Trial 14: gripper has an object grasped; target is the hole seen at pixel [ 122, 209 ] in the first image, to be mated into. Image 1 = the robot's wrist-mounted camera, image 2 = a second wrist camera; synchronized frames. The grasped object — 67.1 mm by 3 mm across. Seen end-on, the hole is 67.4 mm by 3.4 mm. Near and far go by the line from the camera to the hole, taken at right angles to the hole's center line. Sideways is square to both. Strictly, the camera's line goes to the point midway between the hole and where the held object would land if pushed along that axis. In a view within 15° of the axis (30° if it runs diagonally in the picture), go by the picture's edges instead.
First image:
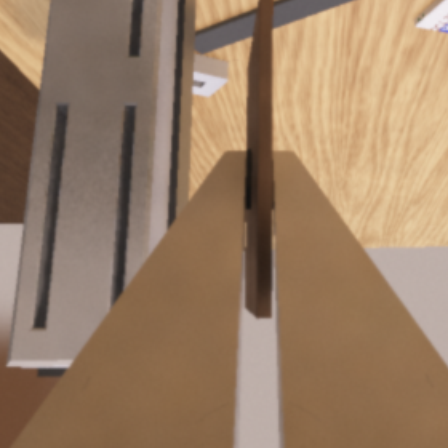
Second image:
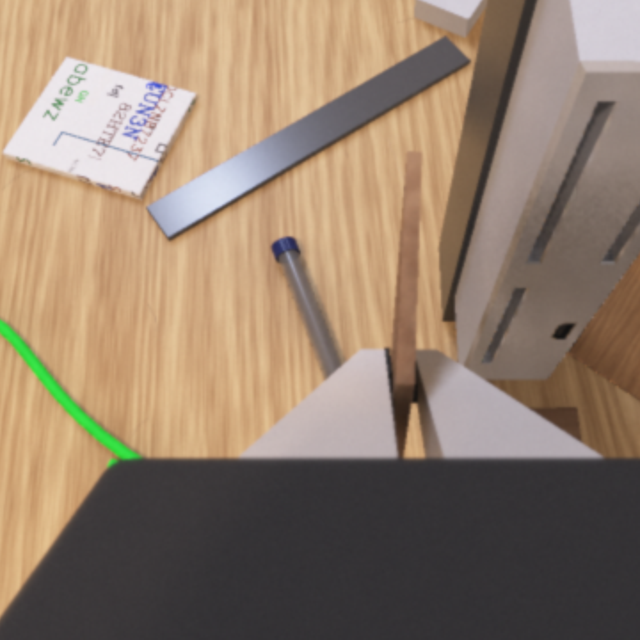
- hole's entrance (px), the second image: (564, 197)
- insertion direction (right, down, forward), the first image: [-0.03, 0.32, 0.95]
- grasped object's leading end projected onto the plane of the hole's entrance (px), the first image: (251, 196)
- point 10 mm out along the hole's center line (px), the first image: (115, 201)
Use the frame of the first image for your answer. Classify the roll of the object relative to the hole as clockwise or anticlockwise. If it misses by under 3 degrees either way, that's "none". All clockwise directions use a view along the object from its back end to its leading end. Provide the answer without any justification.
none
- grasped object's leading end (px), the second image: (405, 251)
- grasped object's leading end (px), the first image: (251, 184)
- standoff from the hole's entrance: 13 mm
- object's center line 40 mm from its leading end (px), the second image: (398, 407)
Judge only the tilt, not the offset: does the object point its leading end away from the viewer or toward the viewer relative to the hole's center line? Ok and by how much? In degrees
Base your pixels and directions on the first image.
away, 8.8 degrees
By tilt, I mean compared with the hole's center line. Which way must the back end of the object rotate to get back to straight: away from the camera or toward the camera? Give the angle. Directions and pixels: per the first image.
Away from the camera, 8.8°
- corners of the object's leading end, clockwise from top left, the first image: (247, 70), (257, 70), (255, 307), (244, 307)
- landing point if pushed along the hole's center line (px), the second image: (403, 206)
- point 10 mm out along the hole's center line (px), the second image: (569, 233)
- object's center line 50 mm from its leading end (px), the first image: (264, 150)
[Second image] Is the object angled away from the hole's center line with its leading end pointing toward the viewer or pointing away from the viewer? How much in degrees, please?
away, 8.5 degrees
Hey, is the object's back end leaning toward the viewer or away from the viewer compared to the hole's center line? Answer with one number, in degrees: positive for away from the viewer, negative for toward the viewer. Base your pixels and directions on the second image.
-8.5
